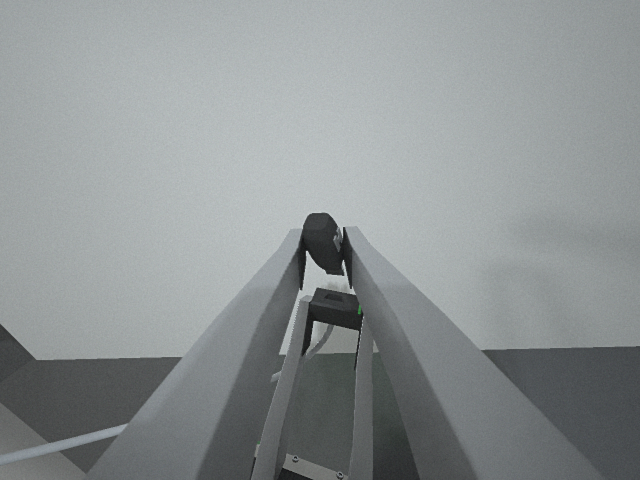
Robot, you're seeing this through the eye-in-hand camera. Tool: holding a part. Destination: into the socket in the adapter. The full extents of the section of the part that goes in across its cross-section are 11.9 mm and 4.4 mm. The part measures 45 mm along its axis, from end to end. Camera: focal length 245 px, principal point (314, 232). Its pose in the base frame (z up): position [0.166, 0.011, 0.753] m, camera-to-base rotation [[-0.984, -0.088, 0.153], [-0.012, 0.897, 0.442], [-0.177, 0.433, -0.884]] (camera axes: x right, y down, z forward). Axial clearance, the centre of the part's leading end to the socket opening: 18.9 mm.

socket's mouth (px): (334, 297)
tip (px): (336, 272)
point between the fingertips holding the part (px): (324, 243)
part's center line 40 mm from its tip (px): (318, 227)
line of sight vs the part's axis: 38°
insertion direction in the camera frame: [0.00, 0.88, 0.48]
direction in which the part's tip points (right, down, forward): [0.29, 0.69, 0.67]
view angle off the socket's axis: 46°
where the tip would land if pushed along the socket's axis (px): (335, 294)
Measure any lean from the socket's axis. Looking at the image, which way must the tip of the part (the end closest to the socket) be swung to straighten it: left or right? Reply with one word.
left
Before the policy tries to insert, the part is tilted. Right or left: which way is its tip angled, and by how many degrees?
Right, 15 degrees
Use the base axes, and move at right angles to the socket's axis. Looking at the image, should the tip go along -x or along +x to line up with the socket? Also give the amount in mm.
0 mm
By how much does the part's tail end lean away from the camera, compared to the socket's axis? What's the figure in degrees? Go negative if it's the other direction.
-17
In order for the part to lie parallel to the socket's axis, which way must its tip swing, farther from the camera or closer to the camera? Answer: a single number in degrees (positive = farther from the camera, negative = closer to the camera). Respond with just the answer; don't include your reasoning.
-17
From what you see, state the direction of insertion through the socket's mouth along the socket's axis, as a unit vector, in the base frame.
[0.00, 1.00, -0.05]
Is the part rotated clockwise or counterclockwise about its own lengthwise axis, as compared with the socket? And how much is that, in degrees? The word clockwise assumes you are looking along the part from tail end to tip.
clockwise, 5°
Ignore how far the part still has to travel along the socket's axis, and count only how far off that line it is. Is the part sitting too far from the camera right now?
Yes
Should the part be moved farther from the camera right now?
No
